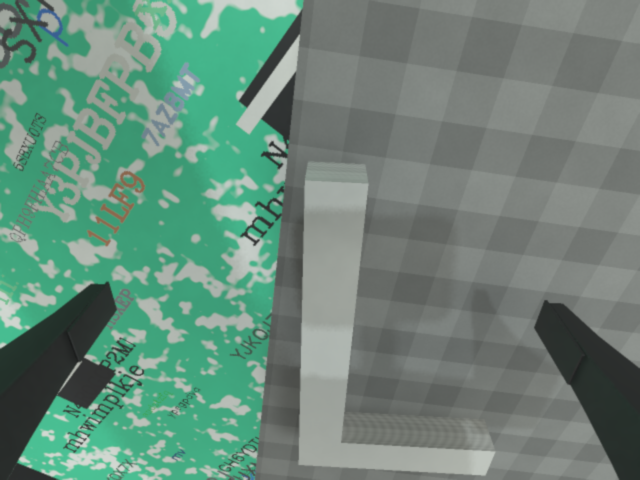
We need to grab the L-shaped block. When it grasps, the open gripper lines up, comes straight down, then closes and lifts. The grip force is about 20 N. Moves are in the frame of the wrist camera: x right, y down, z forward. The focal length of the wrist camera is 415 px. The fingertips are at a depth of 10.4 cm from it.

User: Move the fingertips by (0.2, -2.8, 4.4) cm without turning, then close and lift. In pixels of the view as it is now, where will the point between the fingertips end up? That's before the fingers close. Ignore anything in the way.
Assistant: (328, 206)

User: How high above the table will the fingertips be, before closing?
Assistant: 1.0 cm

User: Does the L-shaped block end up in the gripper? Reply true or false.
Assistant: true

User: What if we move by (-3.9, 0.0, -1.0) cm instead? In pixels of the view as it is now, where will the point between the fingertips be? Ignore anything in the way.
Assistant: (153, 311)

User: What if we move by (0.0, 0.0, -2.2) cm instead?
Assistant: (325, 321)

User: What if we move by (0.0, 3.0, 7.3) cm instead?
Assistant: (322, 347)

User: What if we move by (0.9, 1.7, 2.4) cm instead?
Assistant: (352, 346)
